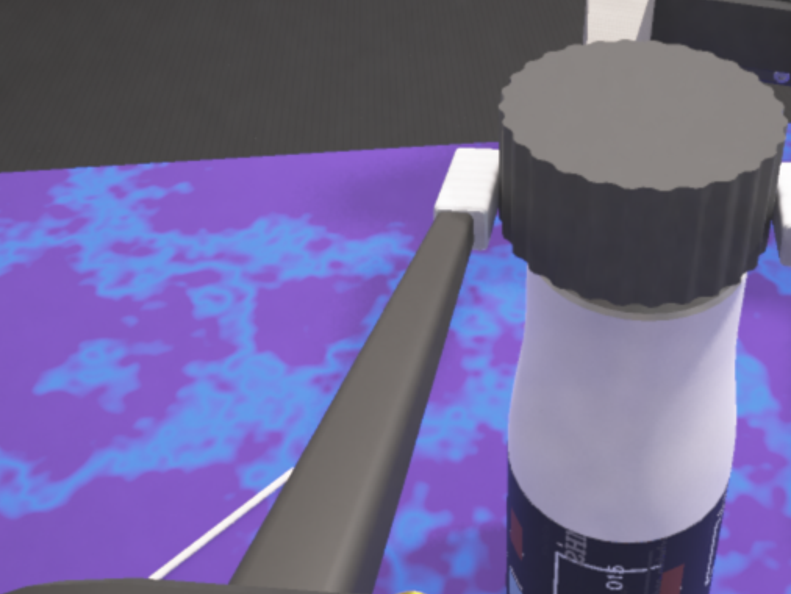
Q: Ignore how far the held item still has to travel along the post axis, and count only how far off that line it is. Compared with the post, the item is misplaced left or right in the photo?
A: Left
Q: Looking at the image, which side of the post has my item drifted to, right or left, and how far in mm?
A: Left, 1.3 mm
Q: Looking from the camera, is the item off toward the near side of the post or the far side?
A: Near side
